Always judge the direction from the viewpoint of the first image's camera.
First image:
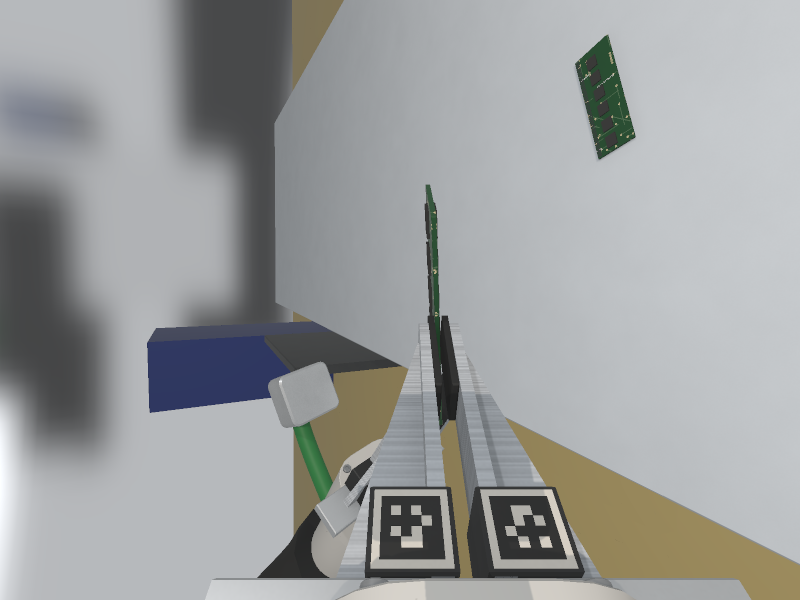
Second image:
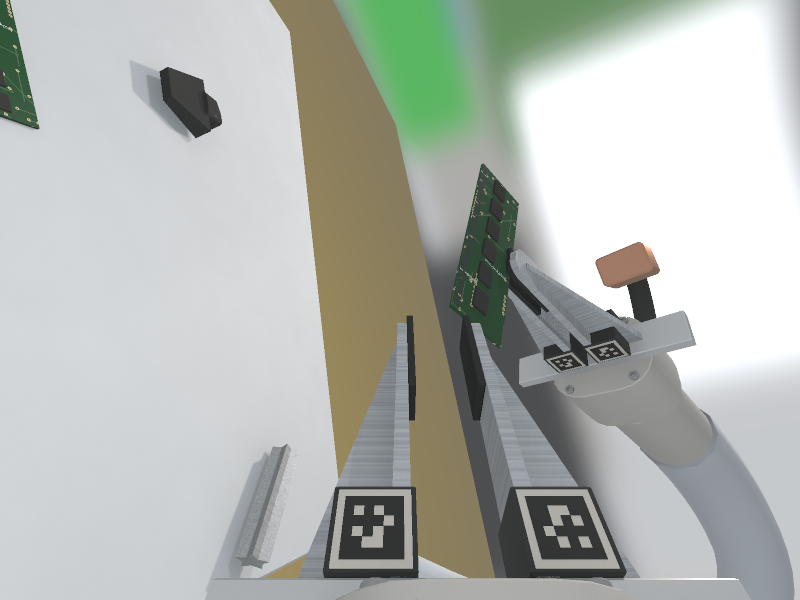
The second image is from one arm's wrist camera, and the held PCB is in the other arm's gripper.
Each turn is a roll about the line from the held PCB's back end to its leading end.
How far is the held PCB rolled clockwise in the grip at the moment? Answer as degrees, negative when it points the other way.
-4
